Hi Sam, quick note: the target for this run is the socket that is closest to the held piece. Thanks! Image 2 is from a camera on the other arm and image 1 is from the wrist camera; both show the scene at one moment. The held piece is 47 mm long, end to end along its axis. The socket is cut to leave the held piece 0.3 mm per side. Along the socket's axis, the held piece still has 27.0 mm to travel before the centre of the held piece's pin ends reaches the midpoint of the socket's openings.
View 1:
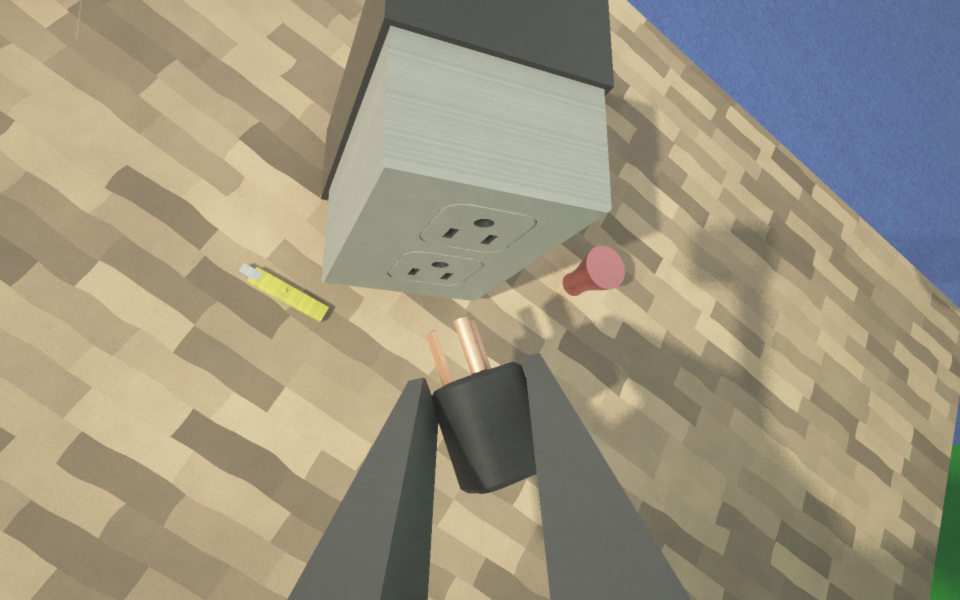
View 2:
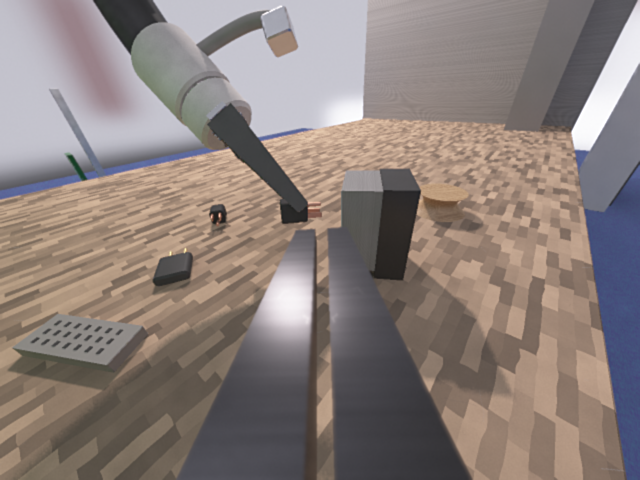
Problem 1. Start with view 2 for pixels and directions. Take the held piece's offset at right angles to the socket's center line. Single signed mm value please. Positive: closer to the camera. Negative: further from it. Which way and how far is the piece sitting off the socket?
-6.5

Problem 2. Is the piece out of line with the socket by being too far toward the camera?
No

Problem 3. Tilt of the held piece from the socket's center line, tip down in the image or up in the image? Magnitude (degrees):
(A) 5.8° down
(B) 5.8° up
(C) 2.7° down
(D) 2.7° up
B

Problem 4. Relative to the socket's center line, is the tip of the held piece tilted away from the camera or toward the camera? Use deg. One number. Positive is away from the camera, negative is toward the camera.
19.6

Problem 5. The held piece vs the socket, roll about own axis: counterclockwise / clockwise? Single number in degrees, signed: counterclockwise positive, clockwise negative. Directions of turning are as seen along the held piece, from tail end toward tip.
3.4
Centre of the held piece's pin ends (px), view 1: (454, 323)
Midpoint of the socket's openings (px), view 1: (476, 230)
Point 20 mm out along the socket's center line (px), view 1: (475, 294)
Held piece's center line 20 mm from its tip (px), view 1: (476, 387)
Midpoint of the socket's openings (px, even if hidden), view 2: (343, 203)
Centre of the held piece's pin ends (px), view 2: (320, 208)
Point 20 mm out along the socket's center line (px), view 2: (325, 203)
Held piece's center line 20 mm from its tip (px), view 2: (304, 209)
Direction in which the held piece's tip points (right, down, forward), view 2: [0.98, -0.10, 0.16]
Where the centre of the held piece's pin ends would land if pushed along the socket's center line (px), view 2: (343, 209)
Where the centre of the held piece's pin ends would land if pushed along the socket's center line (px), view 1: (456, 238)

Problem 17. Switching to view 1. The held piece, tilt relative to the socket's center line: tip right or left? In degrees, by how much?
19.8° left

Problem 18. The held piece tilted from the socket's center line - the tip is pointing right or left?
Left
